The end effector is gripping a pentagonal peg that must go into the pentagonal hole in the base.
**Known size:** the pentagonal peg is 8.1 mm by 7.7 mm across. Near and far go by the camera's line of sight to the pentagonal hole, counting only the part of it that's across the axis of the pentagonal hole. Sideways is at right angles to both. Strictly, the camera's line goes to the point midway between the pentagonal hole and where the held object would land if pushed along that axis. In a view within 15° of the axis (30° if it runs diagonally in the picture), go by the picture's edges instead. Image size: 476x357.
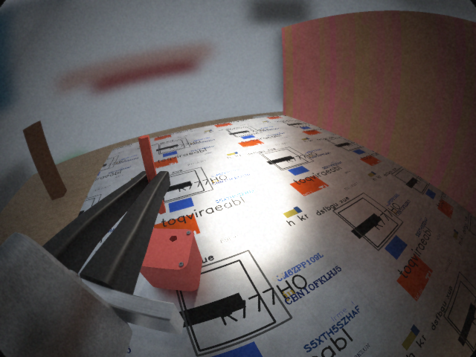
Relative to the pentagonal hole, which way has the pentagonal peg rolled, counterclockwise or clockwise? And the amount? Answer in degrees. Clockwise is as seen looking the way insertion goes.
Hard to tell from this view: probably between 33 degrees clockwise and 7 degrees counterclockwise. I'd look again from closer, or from another side.

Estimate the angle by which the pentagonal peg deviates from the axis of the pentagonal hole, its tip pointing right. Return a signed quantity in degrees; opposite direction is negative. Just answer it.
-3

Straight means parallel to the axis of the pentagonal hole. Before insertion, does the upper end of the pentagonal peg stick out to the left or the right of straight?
right
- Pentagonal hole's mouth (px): (173,238)
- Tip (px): (162,211)
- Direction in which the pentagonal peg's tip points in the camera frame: [-0.02, 0.85, 0.53]
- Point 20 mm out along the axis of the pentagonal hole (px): (167,224)
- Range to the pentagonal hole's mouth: 18.5 cm
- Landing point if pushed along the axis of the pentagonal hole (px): (173,238)
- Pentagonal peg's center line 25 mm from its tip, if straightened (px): (153,187)
